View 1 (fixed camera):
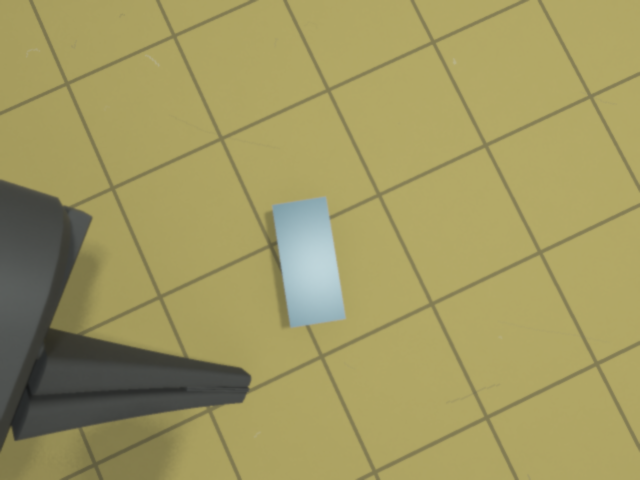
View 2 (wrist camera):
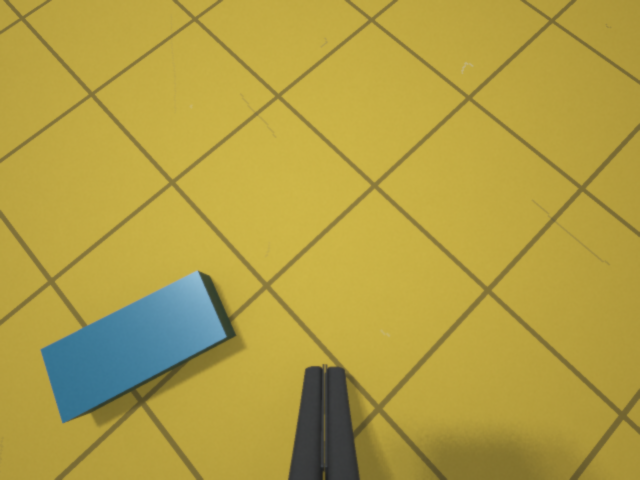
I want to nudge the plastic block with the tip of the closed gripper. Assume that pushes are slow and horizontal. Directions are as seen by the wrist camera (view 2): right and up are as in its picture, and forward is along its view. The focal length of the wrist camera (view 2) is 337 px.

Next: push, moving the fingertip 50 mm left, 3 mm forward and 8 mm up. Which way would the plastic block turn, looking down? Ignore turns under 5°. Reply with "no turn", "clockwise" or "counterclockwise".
counterclockwise
